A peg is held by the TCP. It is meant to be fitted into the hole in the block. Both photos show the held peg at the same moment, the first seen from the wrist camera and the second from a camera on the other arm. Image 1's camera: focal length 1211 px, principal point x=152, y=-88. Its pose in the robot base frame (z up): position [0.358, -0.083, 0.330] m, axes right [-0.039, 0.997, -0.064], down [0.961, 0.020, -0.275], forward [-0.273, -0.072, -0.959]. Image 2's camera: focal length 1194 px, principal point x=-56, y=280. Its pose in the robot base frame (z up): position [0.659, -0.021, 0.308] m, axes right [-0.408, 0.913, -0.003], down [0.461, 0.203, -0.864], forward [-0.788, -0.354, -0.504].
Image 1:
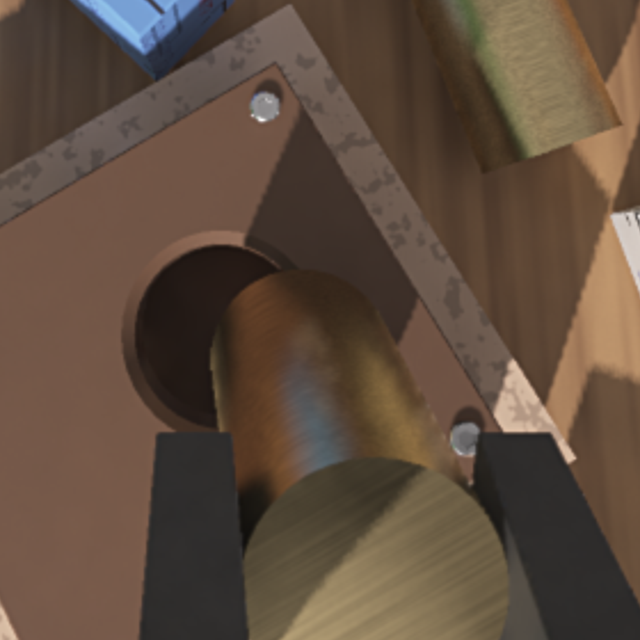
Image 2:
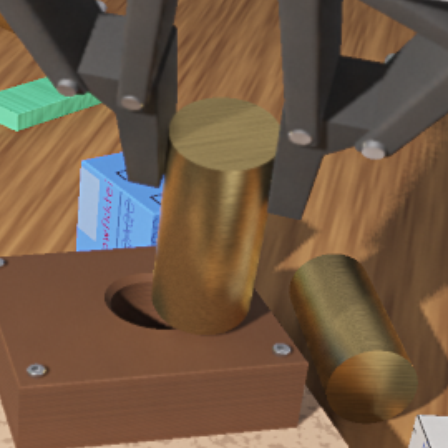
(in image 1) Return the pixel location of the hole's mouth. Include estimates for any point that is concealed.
x=222, y=335

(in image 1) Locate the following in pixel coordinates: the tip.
x=301, y=359

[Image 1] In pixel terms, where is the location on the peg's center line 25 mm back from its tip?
x=325, y=434

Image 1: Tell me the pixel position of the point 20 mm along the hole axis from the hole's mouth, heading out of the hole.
x=220, y=343

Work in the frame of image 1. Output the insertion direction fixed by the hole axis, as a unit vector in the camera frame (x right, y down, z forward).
[0.06, 0.27, 0.96]

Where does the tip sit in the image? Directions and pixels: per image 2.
x=200, y=297

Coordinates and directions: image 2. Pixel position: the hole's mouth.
x=159, y=300

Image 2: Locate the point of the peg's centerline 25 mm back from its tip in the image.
x=210, y=233

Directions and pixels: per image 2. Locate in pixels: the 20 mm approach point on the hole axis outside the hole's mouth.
x=165, y=238

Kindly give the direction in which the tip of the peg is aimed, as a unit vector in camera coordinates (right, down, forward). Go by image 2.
[0.06, 0.67, 0.74]

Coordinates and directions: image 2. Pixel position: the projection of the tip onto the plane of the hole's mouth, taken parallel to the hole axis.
x=198, y=313

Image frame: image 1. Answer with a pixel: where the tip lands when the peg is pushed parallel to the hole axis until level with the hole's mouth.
x=299, y=356

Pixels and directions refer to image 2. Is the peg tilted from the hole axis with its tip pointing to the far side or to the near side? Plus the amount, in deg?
17° to the far side

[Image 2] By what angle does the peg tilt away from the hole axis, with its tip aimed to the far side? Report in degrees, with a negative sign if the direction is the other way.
+17

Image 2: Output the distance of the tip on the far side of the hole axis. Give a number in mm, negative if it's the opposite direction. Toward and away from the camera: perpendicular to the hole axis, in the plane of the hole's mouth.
-4.8

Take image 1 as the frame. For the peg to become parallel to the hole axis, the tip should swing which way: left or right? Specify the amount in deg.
3° right

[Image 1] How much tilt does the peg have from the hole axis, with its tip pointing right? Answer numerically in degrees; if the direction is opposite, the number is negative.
-3

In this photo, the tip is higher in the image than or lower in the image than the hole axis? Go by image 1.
Lower

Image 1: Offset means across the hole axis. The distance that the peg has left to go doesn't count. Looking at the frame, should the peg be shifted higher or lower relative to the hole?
Higher

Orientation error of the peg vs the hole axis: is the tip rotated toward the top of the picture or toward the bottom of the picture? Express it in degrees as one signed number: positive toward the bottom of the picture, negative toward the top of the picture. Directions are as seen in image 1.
-17

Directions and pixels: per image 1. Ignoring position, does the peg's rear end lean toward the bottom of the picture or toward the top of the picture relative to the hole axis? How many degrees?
17° down
